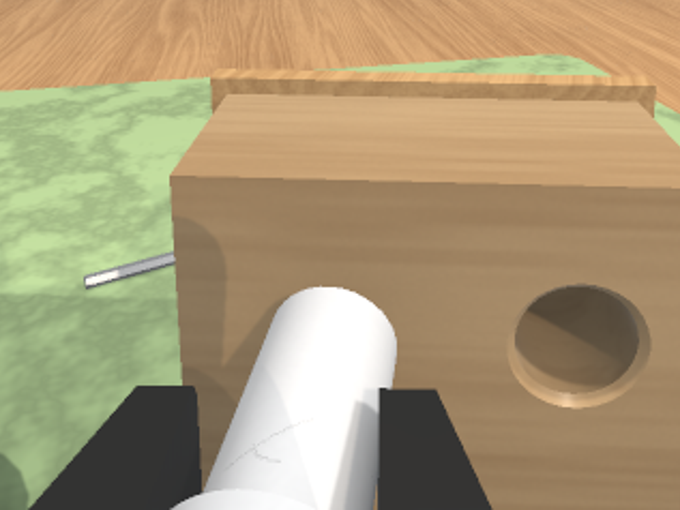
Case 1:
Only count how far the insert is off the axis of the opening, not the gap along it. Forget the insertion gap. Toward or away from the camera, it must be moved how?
Away from the camera
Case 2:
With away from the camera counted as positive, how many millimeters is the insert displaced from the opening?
-7.9 mm
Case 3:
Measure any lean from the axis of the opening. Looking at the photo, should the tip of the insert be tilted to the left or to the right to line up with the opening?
To the left.
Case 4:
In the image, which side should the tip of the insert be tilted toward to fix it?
Left
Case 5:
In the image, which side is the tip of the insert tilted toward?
Right
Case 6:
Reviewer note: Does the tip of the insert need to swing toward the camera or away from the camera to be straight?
The tip needs to swing 2° away from the camera.
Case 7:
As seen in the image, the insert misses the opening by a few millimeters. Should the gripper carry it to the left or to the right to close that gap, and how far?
To the right, 29.1 mm
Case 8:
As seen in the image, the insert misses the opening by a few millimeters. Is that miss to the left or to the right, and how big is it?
To the left, 29.1 mm
